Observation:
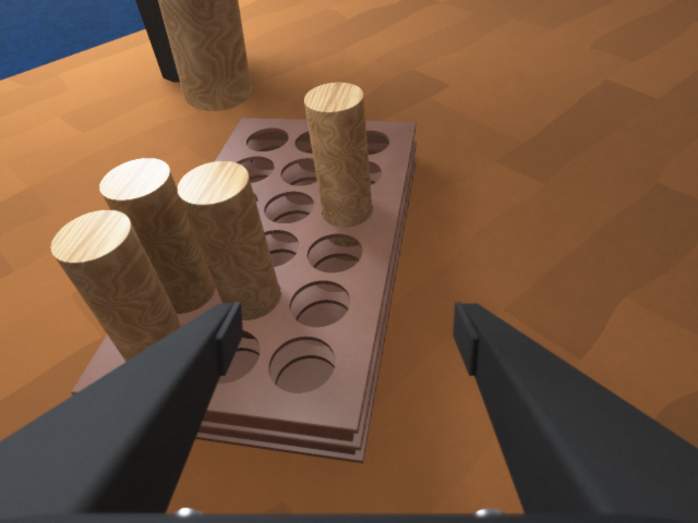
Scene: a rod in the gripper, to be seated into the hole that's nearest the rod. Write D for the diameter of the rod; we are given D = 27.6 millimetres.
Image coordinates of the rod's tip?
(218, 91)
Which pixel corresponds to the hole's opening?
(272, 248)
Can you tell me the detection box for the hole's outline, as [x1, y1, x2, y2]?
[245, 229, 298, 267]
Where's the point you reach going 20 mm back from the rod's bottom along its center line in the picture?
(208, 45)
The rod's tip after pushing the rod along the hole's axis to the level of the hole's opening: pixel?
(261, 243)
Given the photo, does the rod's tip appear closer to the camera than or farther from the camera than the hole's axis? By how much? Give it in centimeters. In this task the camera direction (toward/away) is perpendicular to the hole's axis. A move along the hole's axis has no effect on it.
0.58 cm farther
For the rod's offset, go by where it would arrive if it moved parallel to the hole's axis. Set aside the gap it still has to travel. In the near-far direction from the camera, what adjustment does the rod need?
Move it nearer the camera.
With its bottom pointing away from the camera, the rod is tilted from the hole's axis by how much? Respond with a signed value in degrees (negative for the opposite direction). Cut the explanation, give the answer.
7
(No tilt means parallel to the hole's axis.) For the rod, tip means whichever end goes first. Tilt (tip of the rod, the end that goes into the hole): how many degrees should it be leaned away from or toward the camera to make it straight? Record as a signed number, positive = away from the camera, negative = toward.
-7°
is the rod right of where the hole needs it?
no
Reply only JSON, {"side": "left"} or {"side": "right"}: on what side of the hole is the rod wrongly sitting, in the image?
{"side": "left"}
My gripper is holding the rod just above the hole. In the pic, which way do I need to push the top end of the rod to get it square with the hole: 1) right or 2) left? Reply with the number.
2
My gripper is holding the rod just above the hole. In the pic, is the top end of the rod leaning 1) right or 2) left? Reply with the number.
1
